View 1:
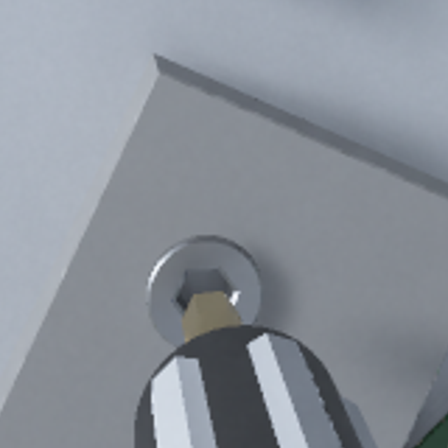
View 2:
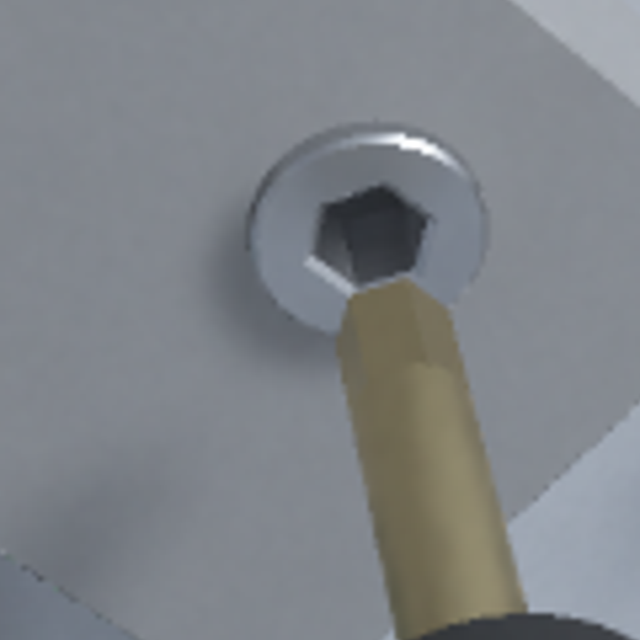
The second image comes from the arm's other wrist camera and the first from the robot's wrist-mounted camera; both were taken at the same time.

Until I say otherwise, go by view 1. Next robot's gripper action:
It's lined up and straight, so guide it straight in.
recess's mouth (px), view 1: (205, 296)
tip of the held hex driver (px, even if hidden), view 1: (210, 316)
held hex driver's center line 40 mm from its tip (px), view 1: (236, 418)
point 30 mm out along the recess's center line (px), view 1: (222, 364)
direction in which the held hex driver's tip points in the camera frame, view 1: [-0.19, -0.03, 0.98]
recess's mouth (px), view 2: (371, 241)
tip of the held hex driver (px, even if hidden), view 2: (391, 323)
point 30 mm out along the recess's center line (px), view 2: (435, 517)
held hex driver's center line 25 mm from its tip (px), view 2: (448, 567)
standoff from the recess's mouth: 9.7 mm
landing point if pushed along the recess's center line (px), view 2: (371, 241)
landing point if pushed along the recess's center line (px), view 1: (205, 296)
